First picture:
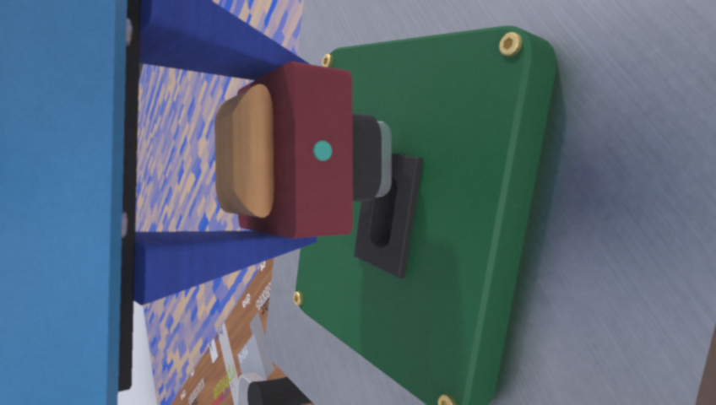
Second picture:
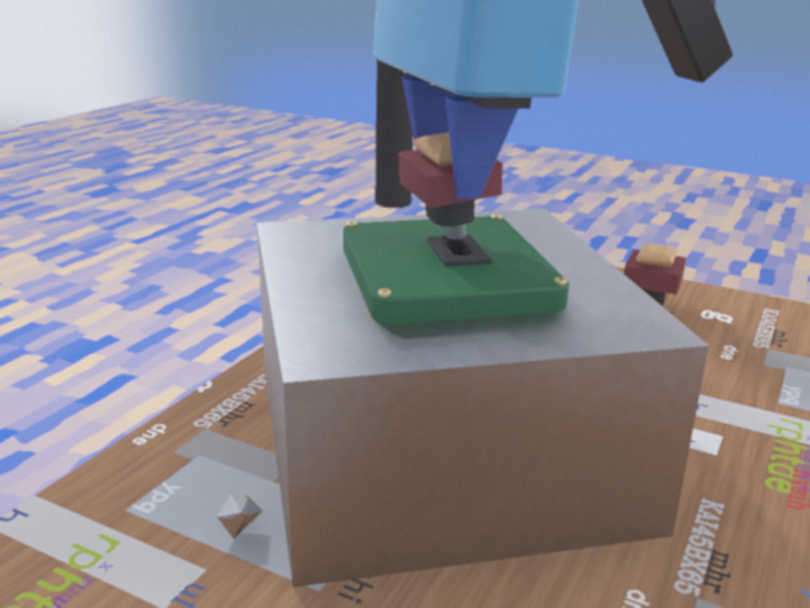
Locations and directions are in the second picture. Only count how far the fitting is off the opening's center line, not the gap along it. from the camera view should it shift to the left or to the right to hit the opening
to the right
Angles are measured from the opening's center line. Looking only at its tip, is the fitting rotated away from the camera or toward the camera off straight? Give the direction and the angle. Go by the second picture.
Away from the camera, 4°
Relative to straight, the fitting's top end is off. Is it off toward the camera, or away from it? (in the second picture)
toward
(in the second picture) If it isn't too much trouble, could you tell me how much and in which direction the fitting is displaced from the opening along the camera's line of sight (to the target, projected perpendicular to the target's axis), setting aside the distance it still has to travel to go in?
16 mm away from the camera
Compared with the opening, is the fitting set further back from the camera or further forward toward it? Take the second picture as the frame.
Further back
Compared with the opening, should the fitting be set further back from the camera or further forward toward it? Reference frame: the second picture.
Further forward
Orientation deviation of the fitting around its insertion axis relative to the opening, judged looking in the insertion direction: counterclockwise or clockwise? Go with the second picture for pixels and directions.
counterclockwise
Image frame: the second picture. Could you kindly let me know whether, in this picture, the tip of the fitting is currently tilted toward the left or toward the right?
The tip is tilted toward the right.
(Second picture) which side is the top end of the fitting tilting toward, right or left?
left
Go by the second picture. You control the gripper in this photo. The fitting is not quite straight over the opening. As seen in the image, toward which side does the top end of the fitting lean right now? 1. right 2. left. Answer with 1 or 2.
2
